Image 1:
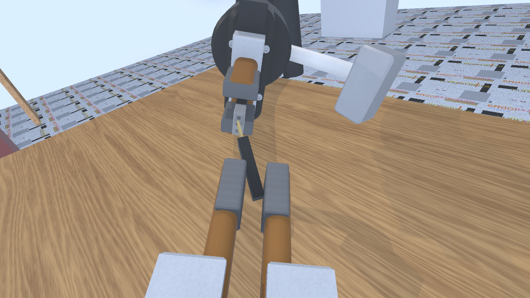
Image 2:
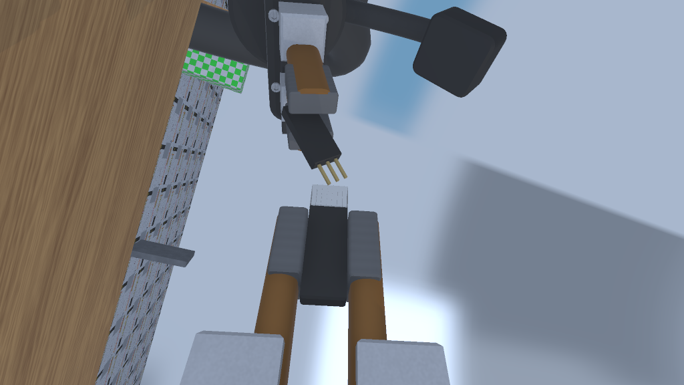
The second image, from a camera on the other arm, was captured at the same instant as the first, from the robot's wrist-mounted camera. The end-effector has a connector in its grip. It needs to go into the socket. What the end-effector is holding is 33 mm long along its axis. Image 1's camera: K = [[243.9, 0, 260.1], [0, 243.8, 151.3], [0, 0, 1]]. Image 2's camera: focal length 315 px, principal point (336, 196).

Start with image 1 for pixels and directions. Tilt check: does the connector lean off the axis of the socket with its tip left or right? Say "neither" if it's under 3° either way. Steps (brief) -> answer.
Tip at (238, 124)
30 mm back along its center line: (256, 190)
If it were straight, that would be at (229, 169)
The difference has a component of 32.6 px right
At about 2.67 px/mm, that's 32.6 / 2.67 = 12.2 mm
Its rear end leans asin(12.2 / 30) = 24° that way, so its tip points left
So: Left
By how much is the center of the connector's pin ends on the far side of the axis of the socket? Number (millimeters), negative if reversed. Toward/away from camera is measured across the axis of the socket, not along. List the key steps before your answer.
Image 1: tip at (238, 124), socket at (238, 124)
Image 2: tip at (337, 181), socket at (329, 189)
Let g be the gap along the axis, d the offset away from image 1's camera, and s the offset to the right in image 1
s ≈ 0.0 mm
In image 1 it looks 0.0 mm out along the axis: 0.52 g + 0.85 d = 0.0
In image 2 it looks 3.2 mm out along the axis: 0.73 g - 0.05 d + 0.68 s = 3.2
Solving: g = 4.2 mm, d = -2.6 mm
So: -2.6
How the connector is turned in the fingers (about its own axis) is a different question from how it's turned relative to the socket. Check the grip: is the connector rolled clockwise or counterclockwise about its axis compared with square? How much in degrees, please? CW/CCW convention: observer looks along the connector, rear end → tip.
Clockwise, 1°
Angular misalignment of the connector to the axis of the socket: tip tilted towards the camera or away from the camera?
Towards
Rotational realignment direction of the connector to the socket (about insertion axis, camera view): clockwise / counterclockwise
clockwise
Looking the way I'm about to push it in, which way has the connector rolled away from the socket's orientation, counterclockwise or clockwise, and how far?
Counterclockwise, 10°.
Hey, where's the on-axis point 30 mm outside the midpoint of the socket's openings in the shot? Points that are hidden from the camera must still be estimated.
(229, 167)
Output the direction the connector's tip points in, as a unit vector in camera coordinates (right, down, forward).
[-0.27, -0.92, 0.28]
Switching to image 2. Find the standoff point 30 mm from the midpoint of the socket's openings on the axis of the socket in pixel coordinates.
(333, 135)
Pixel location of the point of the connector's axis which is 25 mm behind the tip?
(305, 124)
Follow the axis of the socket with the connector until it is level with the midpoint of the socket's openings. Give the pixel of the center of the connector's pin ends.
(337, 189)
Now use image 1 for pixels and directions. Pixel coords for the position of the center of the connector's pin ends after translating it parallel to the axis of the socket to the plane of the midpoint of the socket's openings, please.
(239, 120)
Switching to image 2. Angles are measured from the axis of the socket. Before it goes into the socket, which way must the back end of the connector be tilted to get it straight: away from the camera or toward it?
The back end must be tilted 26° away from the camera.
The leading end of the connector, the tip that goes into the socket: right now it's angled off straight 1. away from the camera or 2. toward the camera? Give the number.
1
